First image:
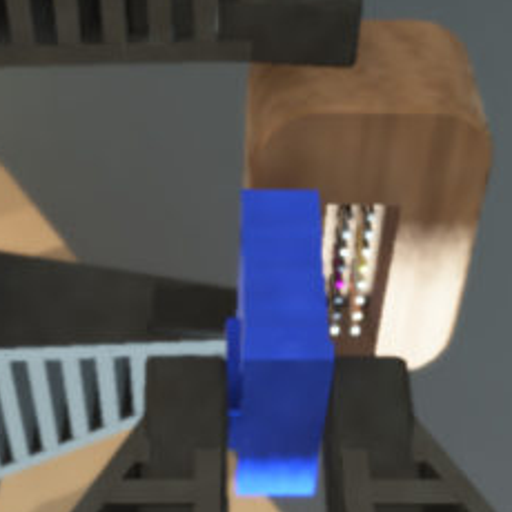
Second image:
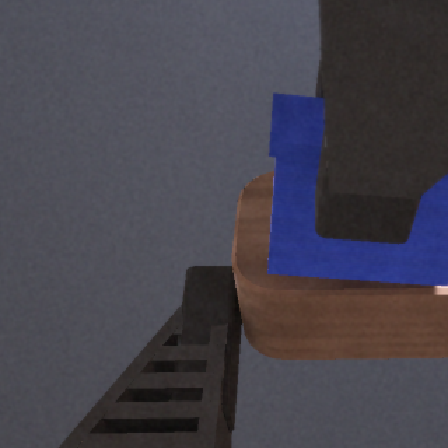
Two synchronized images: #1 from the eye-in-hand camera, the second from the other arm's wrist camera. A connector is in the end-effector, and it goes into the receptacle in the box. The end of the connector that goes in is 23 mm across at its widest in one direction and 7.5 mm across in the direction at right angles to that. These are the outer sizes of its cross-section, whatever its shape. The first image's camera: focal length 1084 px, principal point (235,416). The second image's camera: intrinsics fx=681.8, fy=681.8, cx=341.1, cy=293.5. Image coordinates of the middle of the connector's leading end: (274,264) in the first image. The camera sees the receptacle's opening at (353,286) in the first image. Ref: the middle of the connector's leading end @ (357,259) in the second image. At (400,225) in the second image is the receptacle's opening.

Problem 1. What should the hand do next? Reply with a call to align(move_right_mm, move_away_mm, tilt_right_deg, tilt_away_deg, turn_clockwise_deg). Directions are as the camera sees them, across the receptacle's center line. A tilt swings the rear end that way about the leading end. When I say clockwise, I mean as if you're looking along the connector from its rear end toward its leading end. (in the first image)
align(8.5, 7.8, 1, -7, 0)
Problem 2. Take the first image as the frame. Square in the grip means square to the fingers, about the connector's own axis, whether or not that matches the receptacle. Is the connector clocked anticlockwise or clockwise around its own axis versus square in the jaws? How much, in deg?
0 degrees
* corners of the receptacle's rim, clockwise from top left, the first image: (327,205), (401,205), (375,356), (311,356)
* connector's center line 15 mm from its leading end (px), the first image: (278,380)
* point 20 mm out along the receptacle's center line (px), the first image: (370,421)
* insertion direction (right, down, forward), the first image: [-0.02, -0.77, 0.64]
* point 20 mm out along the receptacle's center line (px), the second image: (413,108)
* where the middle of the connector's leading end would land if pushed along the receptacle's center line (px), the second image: (356,277)
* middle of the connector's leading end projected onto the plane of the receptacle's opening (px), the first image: (272,242)
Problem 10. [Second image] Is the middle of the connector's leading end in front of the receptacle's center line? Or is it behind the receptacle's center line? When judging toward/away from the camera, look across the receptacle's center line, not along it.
in front
